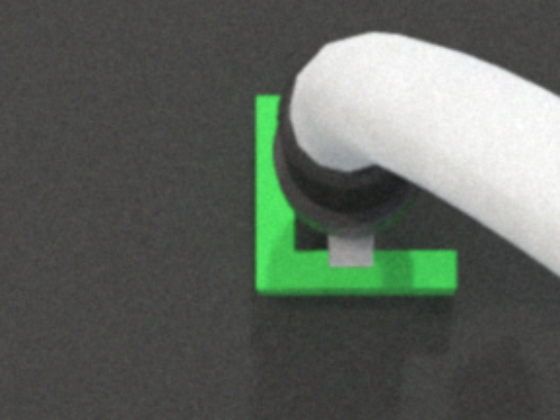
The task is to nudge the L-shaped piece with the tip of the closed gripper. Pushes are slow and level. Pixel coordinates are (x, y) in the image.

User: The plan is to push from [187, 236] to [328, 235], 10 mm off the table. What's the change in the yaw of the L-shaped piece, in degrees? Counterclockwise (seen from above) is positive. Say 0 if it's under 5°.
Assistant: 0
